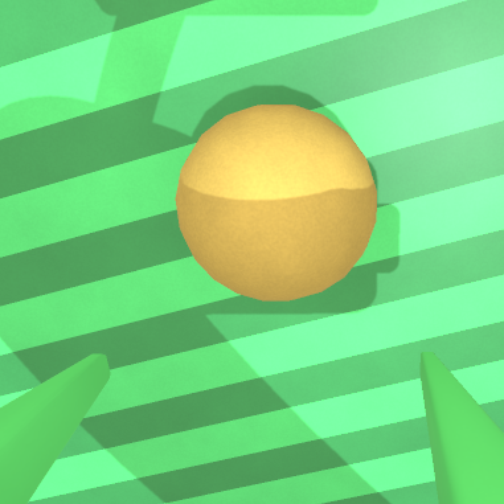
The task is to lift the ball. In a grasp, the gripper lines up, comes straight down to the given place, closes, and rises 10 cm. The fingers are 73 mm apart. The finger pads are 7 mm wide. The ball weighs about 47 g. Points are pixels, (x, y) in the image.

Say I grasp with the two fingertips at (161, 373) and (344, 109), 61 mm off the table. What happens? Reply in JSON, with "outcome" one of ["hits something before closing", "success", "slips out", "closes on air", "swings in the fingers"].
{"outcome": "closes on air"}
